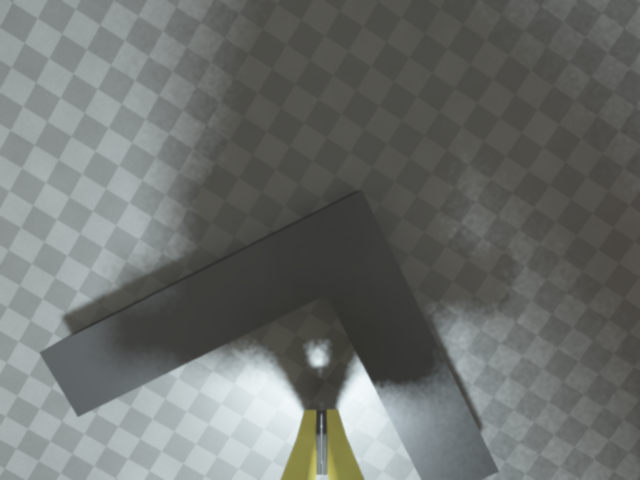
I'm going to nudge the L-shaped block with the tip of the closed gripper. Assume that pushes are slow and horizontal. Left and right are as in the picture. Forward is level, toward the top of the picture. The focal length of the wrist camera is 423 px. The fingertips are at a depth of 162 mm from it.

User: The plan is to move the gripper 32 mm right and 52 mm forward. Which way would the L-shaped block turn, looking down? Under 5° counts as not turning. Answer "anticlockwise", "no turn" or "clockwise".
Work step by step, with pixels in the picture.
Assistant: The push goes from [321, 428] to [407, 295].
In the picture, it goes mostly up.
The center of mass is at [299, 330]. Projected to the push's height, it's at [299, 335].
The push's line passes right of the center of mass.
Pushing up, right of the center of mass, turns it counterclockwise.
Answer: anticlockwise

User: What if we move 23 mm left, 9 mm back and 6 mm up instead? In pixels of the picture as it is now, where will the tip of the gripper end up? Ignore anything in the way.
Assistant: [260, 461]

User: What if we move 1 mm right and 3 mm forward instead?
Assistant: [324, 422]
